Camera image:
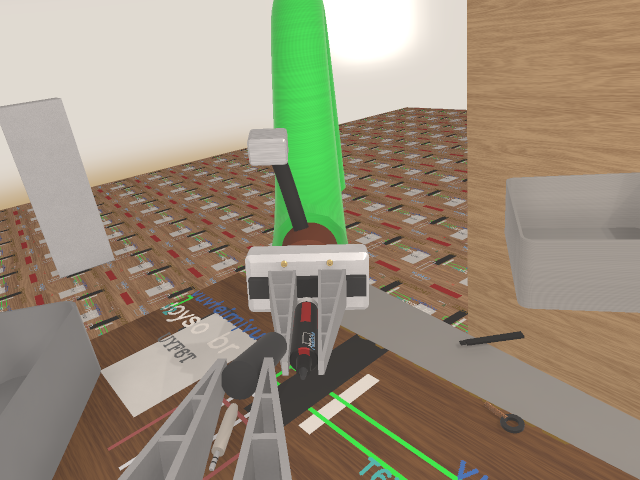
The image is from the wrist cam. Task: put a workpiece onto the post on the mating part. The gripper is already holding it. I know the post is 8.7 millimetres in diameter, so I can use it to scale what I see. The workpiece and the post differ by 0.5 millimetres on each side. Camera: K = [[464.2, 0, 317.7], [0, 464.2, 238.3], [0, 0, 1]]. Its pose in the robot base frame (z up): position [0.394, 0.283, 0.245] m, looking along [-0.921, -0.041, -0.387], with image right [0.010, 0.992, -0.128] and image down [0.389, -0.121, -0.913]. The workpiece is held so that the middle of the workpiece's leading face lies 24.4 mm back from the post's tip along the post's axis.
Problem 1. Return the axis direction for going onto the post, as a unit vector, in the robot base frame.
[-1.00, 0.00, -0.09]
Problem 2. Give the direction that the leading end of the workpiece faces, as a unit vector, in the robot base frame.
[-0.91, 0.07, -0.42]
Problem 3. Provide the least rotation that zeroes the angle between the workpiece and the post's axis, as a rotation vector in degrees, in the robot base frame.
[0, 20, 4]
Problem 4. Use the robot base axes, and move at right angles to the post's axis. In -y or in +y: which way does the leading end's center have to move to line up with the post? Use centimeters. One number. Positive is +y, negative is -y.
0.79
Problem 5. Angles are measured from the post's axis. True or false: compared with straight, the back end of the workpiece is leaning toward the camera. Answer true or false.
true
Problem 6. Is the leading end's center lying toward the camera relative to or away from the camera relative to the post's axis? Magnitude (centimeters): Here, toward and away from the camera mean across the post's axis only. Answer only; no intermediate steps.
3.19 cm toward
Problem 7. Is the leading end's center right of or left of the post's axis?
left
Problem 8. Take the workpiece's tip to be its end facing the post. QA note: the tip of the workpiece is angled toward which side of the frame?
Right
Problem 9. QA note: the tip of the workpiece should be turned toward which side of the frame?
Left
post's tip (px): [302, 377]
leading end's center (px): [273, 346]
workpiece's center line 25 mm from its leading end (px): [260, 359]
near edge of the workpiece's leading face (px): [275, 332]
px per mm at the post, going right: 1.9
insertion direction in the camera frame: [0.00, -0.31, 0.95]
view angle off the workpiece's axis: 17 deg
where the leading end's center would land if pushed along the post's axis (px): [277, 320]
